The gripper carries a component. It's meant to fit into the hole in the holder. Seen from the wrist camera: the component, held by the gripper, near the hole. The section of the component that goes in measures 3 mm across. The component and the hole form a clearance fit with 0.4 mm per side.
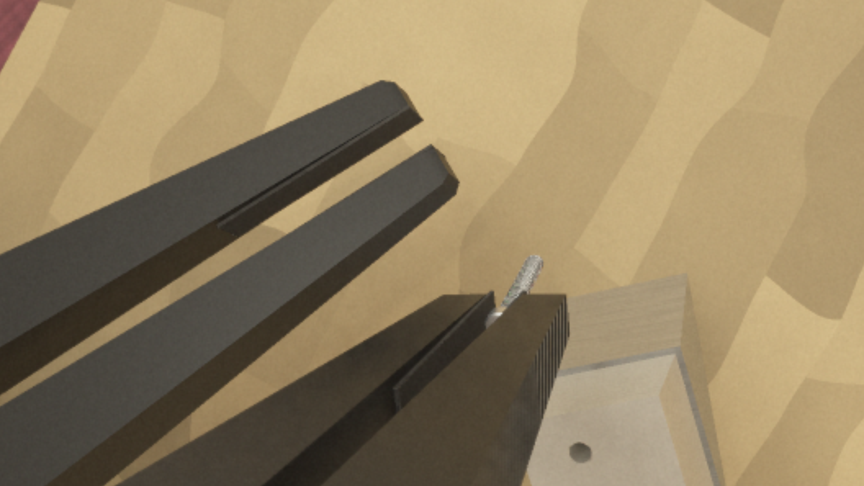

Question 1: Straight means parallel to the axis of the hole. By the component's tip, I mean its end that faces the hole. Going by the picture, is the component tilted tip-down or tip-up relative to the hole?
tip-up
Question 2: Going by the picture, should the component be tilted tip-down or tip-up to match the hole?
tip-down
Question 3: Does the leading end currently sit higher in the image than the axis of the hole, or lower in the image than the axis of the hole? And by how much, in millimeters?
Higher, 35.2 mm
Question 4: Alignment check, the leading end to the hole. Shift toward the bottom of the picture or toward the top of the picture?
Down
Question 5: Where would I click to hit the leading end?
(534, 262)
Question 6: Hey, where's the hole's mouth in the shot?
(579, 453)
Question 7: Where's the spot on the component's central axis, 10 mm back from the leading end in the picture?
(521, 287)
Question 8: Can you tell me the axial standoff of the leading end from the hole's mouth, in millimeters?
2.6 mm
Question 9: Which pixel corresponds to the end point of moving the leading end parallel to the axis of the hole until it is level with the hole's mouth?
(539, 257)
